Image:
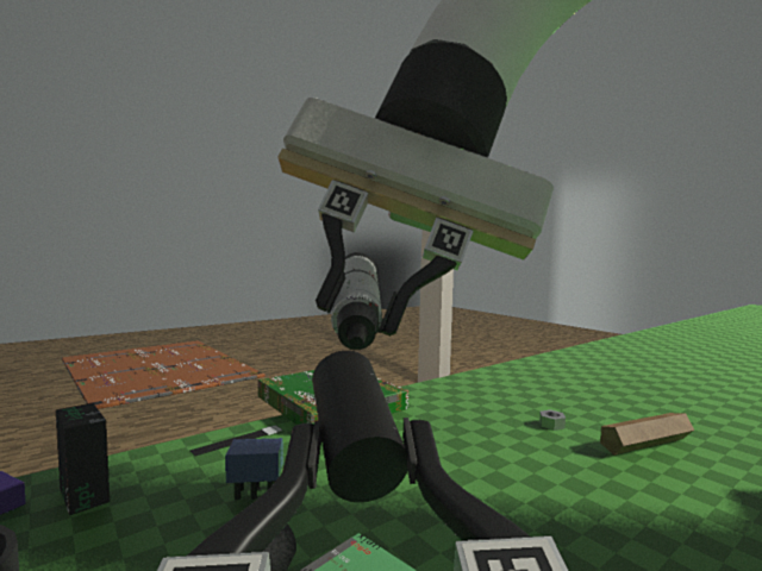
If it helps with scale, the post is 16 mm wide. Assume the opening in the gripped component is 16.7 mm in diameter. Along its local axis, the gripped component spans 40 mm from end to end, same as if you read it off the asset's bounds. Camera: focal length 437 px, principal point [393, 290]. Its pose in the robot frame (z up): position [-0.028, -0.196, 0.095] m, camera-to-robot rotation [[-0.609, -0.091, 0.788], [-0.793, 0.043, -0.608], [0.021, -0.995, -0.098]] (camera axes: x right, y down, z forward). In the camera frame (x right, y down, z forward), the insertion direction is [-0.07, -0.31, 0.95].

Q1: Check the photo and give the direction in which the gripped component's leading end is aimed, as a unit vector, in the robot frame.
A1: [0.89, -0.36, 0.27]

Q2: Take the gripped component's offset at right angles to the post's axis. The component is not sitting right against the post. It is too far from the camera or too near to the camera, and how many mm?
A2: Too far from the camera, by 3 mm.

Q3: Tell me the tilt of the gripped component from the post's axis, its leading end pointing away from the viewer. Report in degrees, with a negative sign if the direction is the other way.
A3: -4

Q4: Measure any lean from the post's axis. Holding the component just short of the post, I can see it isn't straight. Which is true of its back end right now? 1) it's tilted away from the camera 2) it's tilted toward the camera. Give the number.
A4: 1

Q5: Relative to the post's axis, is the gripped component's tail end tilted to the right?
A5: Yes

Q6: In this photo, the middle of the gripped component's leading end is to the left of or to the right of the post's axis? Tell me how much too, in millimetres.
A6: Left, 4 mm

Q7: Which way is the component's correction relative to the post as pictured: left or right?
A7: Right

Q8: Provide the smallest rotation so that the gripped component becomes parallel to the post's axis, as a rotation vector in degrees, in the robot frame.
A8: [4, 2, -10]

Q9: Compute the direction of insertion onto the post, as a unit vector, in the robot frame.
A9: [0.82, -0.53, 0.21]

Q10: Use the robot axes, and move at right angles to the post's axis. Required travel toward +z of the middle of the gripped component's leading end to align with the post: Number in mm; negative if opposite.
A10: +3
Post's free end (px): [356, 342]
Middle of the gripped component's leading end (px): [343, 376]
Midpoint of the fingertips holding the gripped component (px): [362, 428]
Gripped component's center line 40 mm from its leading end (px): [369, 470]
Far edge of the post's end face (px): [356, 348]
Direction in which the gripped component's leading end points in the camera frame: [-0.25, -0.37, 0.89]
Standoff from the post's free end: 19 mm
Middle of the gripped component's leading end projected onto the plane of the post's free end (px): [345, 349]
